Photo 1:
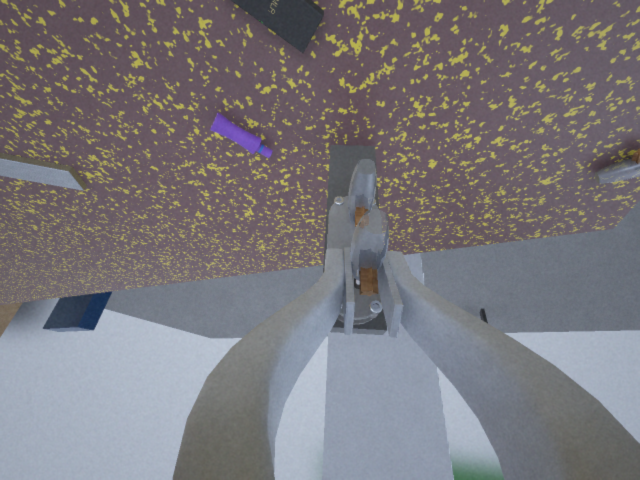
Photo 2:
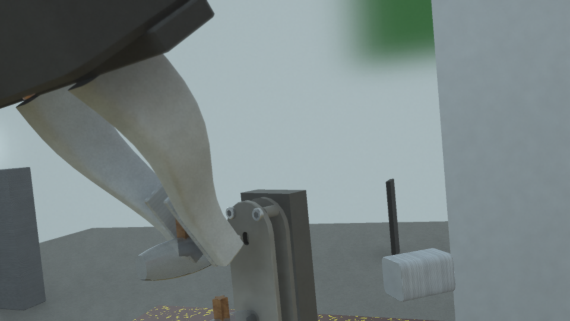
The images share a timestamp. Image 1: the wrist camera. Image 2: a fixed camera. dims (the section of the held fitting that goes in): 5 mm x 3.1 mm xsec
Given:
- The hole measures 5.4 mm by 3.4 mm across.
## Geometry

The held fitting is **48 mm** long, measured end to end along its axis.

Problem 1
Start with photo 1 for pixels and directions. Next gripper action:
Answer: It's lined up and straight, so guide it straight in.

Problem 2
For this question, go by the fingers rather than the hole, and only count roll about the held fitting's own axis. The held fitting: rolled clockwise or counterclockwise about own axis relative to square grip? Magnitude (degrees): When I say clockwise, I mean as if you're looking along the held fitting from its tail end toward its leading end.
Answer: 0°
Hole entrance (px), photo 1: (358, 282)
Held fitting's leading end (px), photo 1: (359, 279)
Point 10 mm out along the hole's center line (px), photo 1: (360, 274)
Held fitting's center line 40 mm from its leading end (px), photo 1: (372, 234)
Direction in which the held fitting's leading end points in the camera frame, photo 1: [0.02, 0.50, 0.87]
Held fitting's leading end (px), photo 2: (238, 240)
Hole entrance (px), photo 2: (245, 238)
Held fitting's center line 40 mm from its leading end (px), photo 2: (159, 262)
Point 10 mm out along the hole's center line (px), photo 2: (228, 243)
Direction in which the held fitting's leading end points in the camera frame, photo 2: [0.69, -0.09, 0.72]
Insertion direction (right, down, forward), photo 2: [0.68, -0.10, 0.72]
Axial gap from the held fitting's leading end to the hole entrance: 4.1 mm
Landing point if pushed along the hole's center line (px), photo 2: (245, 238)
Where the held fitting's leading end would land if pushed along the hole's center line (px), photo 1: (358, 282)

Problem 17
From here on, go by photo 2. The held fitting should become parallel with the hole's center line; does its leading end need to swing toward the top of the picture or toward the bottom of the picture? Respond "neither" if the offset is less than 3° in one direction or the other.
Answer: neither
